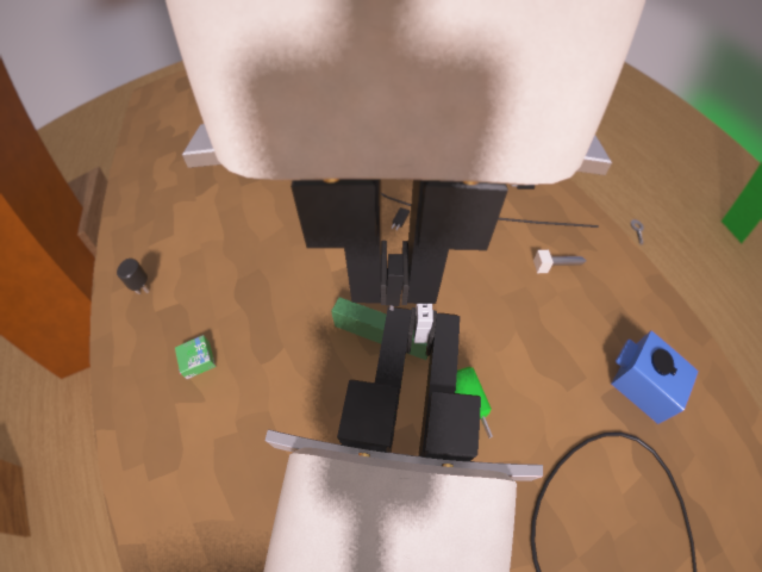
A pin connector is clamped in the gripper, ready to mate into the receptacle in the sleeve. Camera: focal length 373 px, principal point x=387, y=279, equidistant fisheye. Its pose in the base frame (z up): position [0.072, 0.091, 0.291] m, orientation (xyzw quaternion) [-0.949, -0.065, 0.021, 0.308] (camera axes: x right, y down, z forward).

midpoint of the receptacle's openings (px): x=425, y=309
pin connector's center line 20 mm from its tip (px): x=394, y=280
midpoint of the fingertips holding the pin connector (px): x=394, y=282
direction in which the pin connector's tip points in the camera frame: [-0.04, 0.56, 0.83]
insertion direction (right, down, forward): [-0.01, 0.54, 0.84]
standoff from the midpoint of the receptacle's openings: 6.0 mm
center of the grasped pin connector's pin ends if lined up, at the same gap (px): x=426, y=303
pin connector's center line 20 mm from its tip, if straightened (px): x=392, y=281
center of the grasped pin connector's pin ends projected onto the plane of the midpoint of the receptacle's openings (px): x=391, y=310
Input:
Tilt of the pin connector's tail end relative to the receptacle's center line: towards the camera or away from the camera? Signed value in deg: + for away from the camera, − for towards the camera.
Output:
+1.5
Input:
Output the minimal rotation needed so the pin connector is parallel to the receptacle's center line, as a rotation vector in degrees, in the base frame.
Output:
[2, -2, 0]
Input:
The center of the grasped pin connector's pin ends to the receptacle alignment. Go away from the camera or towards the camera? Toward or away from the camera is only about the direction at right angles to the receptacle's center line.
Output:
away
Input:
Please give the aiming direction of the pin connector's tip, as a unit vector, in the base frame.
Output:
[-0.05, 0.03, -1.00]
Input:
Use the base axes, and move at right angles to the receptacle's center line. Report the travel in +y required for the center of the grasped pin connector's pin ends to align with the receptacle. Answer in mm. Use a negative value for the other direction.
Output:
+2.6
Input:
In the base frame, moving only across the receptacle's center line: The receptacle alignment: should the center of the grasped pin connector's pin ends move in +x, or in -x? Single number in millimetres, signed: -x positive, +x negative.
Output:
-16.4
